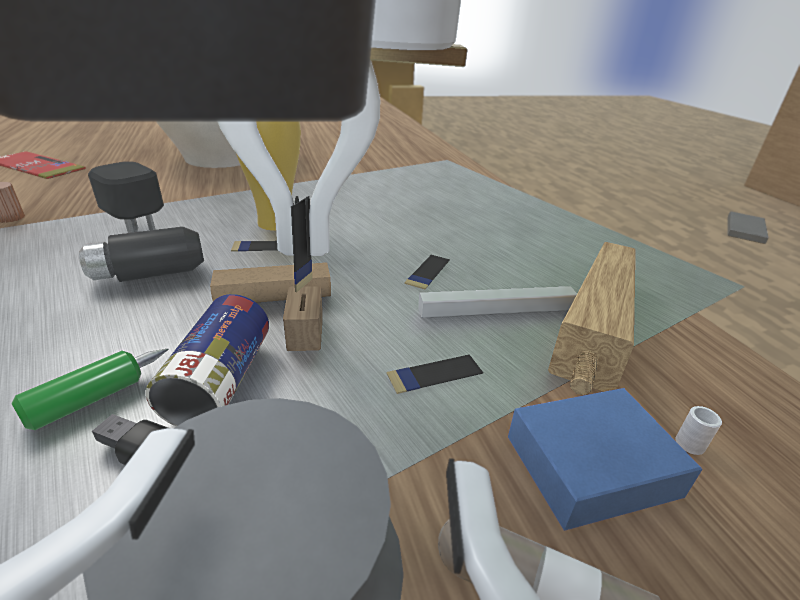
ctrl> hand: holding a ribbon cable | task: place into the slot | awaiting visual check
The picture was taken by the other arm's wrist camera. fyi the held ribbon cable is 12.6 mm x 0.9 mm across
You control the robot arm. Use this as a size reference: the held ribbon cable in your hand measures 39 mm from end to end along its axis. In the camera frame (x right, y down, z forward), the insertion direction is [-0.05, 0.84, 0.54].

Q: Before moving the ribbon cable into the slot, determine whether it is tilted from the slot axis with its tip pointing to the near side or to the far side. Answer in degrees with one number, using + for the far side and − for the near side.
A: 2
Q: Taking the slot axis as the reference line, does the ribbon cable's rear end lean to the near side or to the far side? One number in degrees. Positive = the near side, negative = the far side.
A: 2
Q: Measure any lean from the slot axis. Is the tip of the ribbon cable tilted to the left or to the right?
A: The tip is tilted to the left.
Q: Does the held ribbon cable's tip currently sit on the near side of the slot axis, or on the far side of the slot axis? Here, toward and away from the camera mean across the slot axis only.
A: far side
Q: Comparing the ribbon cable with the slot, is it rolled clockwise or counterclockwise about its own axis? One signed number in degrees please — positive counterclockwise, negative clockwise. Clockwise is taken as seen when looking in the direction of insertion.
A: -29
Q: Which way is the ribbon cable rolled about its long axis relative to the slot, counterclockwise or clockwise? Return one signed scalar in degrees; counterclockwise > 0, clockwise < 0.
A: -29
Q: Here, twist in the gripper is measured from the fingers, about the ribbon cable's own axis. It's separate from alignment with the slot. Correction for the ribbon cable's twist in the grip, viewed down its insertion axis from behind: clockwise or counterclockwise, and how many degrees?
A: Counterclockwise 29°
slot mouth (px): (303, 302)
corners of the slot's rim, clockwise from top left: (302, 293), (306, 293), (304, 310), (299, 310)
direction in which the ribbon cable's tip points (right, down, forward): [-0.08, 0.82, 0.56]
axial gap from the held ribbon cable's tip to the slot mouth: 7.5 mm
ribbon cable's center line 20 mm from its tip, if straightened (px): (300, 243)
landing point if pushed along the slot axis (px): (305, 299)
